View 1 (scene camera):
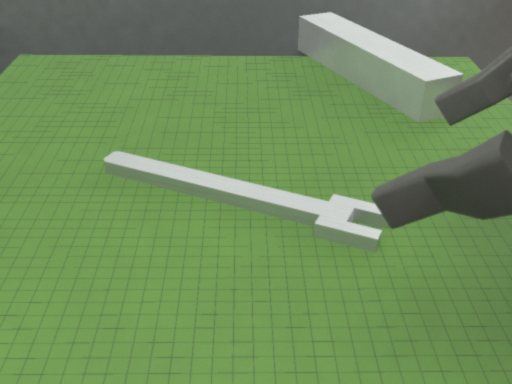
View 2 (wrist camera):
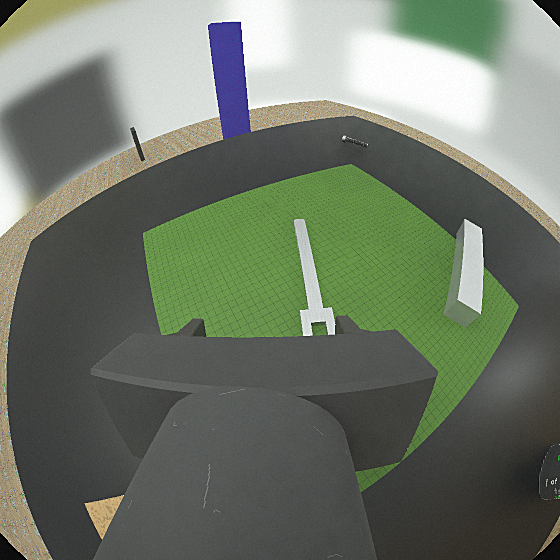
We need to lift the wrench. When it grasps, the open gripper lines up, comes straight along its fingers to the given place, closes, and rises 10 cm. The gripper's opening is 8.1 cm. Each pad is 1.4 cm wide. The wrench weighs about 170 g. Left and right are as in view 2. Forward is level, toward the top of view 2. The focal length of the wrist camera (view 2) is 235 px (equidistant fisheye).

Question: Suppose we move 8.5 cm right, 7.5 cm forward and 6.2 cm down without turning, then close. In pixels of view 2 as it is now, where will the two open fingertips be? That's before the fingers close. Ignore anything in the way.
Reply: (319, 286) and (392, 283)

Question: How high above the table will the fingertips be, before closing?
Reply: 1.1 cm

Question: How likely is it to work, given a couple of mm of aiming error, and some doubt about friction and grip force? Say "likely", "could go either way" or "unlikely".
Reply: unlikely

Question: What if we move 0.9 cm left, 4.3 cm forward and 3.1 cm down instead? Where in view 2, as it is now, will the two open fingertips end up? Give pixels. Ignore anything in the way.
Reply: (214, 298) and (311, 295)

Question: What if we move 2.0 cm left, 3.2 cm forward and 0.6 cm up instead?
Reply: (184, 283) and (300, 279)

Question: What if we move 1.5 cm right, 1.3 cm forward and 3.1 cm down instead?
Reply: (239, 331) and (345, 328)

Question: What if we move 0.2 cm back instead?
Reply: (204, 331) and (335, 328)

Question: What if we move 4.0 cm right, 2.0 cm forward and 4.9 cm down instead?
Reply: (272, 332) and (366, 327)

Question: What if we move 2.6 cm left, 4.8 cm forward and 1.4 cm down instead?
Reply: (191, 282) and (291, 279)

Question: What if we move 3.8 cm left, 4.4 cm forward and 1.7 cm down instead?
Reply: (178, 288) and (275, 286)

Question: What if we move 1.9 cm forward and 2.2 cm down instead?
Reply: (217, 318) and (327, 315)
